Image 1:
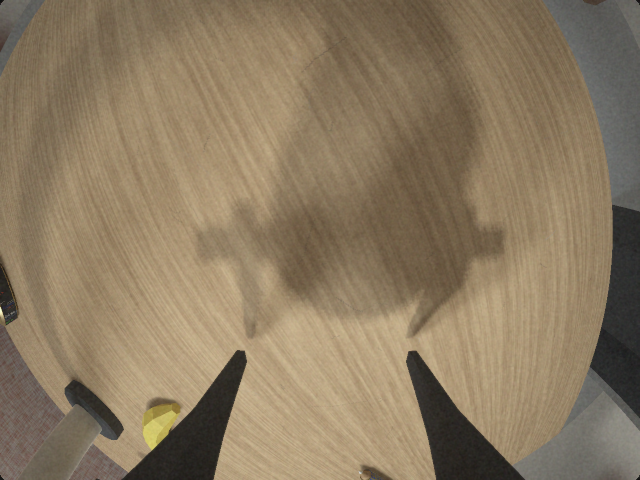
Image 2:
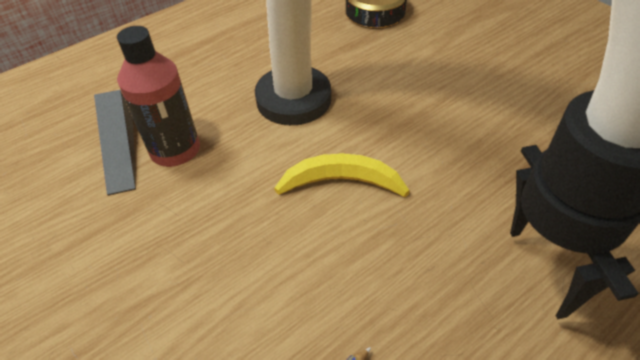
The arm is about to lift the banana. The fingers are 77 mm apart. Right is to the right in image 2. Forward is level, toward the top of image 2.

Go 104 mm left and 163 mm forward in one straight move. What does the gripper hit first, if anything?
Nothing
